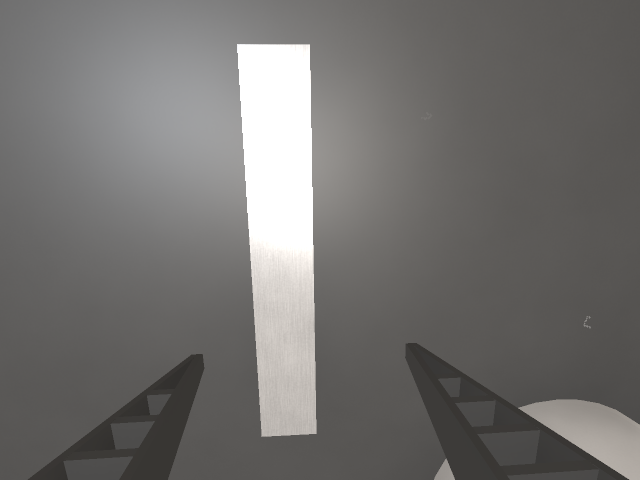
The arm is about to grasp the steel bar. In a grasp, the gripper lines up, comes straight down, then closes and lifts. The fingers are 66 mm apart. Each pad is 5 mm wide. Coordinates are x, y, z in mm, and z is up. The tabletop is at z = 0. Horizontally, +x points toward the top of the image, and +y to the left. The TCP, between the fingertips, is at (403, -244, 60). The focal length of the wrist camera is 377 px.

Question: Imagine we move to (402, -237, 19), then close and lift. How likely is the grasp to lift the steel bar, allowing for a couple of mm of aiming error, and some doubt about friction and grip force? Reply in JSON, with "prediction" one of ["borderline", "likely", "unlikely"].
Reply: {"prediction": "borderline"}
